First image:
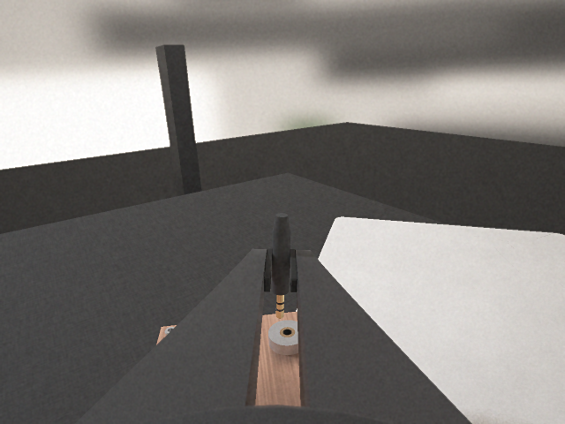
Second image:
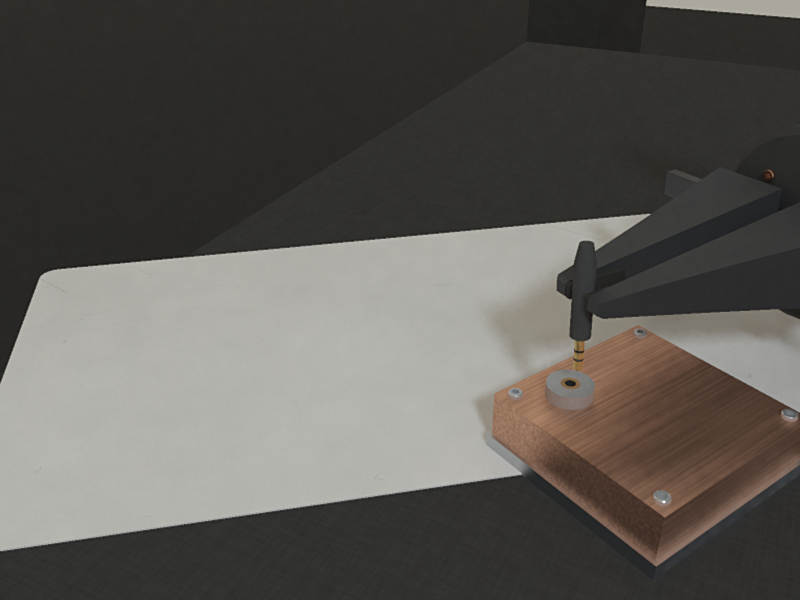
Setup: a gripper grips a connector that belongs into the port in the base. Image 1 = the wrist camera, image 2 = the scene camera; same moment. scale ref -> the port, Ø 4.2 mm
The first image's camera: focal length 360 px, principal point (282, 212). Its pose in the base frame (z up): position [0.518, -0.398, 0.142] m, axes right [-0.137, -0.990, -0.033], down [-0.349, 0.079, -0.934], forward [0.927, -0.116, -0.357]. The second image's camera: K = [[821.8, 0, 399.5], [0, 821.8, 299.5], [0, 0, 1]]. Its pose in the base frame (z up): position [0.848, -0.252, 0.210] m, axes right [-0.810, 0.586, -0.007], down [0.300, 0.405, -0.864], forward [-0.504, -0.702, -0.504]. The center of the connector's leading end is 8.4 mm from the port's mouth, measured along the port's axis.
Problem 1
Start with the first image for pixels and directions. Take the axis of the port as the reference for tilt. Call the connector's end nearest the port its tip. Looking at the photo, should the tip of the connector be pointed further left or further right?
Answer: It should be pointed further right.
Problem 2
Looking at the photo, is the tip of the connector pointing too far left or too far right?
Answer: It's pointing too far left.
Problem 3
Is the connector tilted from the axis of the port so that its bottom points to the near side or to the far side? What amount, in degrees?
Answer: Near side, 1 degree
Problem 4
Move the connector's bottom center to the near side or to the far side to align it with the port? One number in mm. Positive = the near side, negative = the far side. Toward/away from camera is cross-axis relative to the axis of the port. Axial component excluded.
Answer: 0
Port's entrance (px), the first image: (287, 332)
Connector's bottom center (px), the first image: (279, 317)
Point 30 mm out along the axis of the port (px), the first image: (285, 275)
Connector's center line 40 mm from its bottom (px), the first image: (281, 236)
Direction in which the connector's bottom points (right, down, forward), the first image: [-0.02, 0.94, 0.35]
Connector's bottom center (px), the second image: (577, 369)
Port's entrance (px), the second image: (570, 383)
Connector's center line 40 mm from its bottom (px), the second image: (584, 269)
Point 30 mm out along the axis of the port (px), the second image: (578, 314)
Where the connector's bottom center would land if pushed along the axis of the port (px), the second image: (575, 388)
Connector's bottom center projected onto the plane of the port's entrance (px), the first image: (280, 332)
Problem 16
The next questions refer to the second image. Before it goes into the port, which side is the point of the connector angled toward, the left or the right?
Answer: It's angled toward the right.
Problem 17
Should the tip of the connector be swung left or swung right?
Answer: It should be swung left.
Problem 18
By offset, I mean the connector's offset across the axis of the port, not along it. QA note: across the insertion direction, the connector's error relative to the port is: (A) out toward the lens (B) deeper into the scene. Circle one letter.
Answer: A
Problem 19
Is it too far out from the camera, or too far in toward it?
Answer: Too far in toward the camera, 2 mm.
